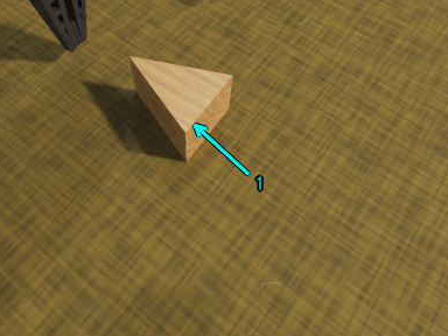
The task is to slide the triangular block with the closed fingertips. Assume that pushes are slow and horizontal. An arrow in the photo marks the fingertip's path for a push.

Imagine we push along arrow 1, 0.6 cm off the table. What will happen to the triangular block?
It slides along with almost no turn.
